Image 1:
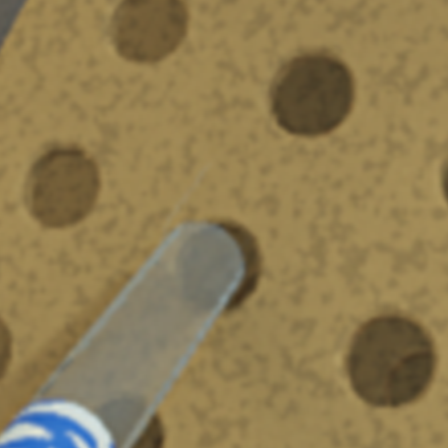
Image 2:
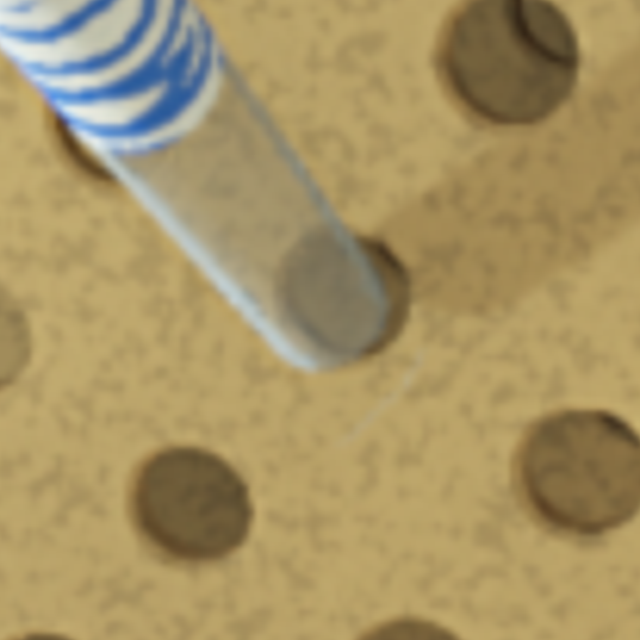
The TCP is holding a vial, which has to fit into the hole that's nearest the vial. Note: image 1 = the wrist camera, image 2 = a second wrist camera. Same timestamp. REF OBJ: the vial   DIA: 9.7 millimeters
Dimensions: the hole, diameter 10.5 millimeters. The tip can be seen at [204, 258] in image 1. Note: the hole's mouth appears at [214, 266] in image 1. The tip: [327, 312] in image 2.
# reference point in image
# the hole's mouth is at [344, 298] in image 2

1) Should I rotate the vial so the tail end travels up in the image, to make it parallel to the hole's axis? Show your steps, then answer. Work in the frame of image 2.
Tip at [327, 312]
50 mm back along its center line: [121, 49]
If it were straight, that would be at [43, 564]
The difference has a component of 474.5 px up in the image
At about 16.78 px/mm, that's 474.5 / 16.78 = 28.3 mm
Its tail end leans asin(28.3 / 50) = 34° that way, so its tip points down in the image
Final answer: No
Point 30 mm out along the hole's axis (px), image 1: [113, 197]
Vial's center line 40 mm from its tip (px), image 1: [86, 417]
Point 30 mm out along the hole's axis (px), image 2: [202, 427]
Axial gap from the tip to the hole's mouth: 3.7 mm
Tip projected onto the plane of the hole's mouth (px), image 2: [342, 298]
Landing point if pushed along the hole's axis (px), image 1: [215, 265]

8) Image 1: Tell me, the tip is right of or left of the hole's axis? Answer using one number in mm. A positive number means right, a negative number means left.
0.1
